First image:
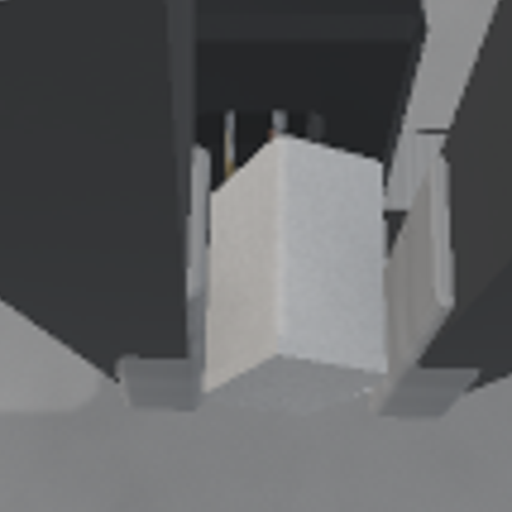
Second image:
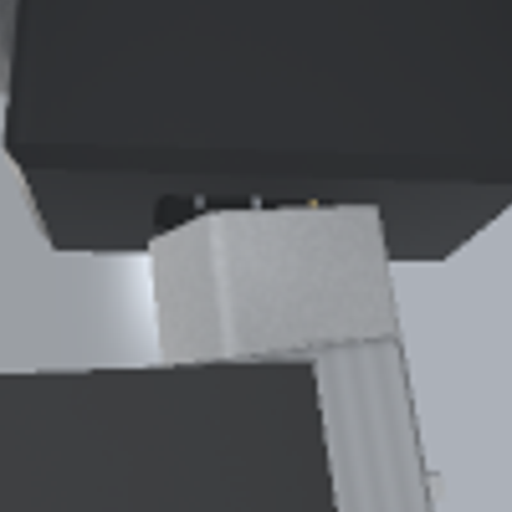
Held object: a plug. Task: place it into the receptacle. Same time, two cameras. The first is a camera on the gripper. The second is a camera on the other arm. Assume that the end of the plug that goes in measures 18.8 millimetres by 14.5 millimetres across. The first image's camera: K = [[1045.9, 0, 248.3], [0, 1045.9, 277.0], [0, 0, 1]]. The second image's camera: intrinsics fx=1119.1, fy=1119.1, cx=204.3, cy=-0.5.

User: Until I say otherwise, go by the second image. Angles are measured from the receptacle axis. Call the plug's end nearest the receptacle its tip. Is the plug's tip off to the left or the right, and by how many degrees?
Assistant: The left, 9°
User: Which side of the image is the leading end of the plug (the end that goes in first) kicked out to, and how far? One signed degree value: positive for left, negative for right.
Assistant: 9°
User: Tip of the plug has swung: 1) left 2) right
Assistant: 1
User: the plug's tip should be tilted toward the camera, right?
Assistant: no
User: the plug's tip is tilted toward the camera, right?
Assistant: yes
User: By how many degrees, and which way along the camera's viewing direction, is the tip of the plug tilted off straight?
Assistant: 4° toward the camera
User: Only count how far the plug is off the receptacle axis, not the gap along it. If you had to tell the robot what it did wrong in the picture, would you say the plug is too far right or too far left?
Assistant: I'd say it's too far right.
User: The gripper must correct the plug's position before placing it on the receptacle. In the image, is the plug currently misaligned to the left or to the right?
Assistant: To the right
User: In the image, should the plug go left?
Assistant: Yes
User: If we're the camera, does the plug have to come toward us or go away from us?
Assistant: away from us
